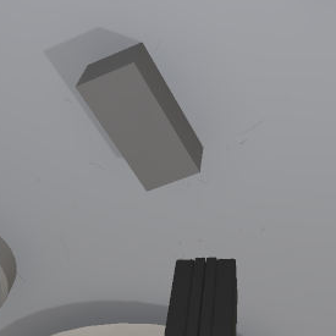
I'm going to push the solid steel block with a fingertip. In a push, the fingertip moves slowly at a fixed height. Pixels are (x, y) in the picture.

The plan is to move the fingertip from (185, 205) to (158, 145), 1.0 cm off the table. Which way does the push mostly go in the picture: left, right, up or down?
up

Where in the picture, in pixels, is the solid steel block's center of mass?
(144, 119)

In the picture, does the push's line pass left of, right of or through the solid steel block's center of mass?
Through it

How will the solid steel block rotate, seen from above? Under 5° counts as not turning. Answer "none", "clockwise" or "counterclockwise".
none
